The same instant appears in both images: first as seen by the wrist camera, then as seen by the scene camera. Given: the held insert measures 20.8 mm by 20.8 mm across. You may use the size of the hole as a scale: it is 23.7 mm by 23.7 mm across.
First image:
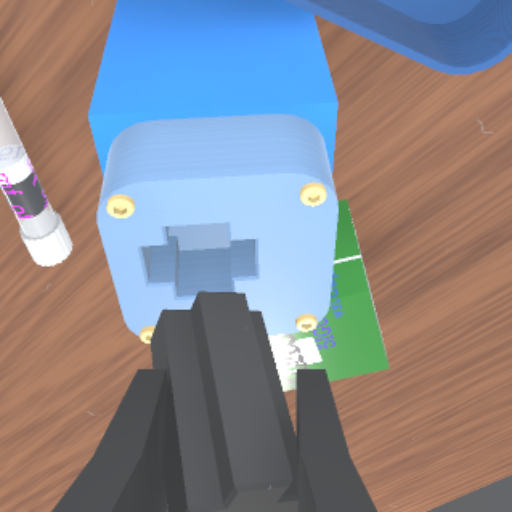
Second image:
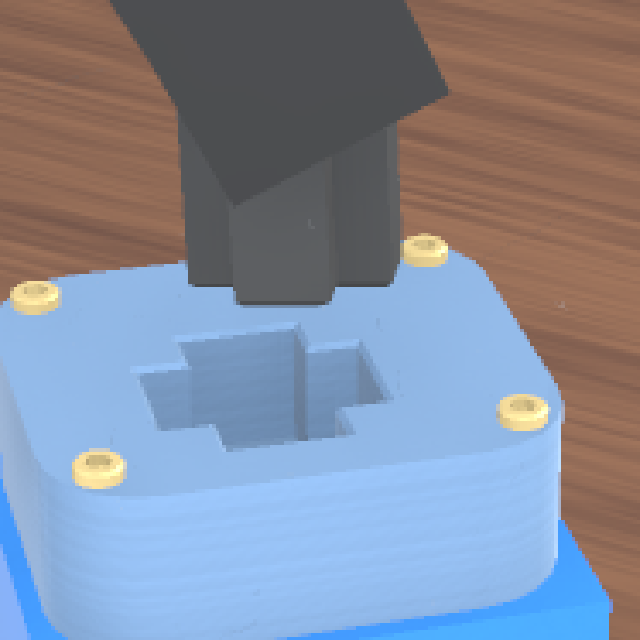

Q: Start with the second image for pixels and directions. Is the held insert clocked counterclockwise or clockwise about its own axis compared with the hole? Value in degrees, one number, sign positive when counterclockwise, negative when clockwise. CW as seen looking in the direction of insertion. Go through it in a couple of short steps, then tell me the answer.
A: Across its tip, its midline runs from [203, 274] to [391, 273]
Matched to the hole, that would run from [204, 285] to [388, 263]
So it's rolled about 21° clockwise
So: -21

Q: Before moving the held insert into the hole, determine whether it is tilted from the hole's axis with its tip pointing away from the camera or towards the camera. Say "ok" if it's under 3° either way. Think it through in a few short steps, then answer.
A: If it were straight, the held insert would be seen about 62° from end-on
It's seen about 72° from end-on
Its back end leans 72 - 62 = 10° away from the camera, so its tip points towards the camera
So: towards

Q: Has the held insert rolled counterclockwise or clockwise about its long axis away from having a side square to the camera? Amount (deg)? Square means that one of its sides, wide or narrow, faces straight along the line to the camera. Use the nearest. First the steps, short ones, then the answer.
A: Across its tip, its midline runs from [203, 274] to [391, 273]
Square to the camera, that would run from [202, 279] to [392, 269]
So it's rolled about 9° clockwise
So: 9° clockwise

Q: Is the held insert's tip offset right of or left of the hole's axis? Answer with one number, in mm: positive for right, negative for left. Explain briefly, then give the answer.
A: Tip at [297, 274], hole at [261, 384]
Gap along the axis ≈ 11.9 mm
Pushed straight in, it lands at [298, 375]
Its miss has a component of 37.0 px right
Scale that way ≈ 9.63 px/mm
Offset = 37.0 / 9.63 = 3.8 mm
So: 3.8

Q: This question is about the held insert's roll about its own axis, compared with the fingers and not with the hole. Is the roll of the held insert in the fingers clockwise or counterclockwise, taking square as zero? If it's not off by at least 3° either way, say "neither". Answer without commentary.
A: clockwise

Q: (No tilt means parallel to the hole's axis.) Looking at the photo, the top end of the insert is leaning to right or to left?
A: left

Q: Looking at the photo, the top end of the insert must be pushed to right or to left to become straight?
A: right

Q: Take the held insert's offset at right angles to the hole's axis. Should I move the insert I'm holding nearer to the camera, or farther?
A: I should move it nearer.

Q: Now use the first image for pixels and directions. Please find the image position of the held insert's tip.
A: [205, 322]

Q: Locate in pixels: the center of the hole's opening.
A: [200, 263]

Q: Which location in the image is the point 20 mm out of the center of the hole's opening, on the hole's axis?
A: [199, 348]

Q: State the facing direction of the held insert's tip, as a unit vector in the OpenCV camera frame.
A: [-0.25, -0.61, 0.75]

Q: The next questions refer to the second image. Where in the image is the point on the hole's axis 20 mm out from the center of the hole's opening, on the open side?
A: [258, 211]

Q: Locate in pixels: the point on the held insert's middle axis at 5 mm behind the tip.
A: [294, 227]

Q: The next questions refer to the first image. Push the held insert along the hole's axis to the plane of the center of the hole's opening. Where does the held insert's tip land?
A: [206, 275]

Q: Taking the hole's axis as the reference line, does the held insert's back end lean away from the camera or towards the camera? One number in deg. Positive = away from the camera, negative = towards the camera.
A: -1

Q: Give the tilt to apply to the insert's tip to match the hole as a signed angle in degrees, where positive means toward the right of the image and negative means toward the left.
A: +9°
